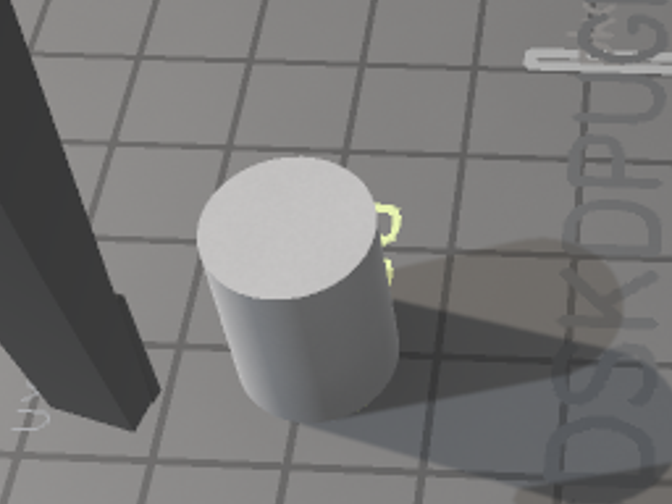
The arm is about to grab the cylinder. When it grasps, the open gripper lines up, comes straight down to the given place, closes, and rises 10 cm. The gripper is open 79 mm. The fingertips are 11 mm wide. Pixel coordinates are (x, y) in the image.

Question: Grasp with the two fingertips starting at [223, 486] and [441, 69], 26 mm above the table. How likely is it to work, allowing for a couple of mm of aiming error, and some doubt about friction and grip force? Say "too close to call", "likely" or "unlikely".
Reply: likely
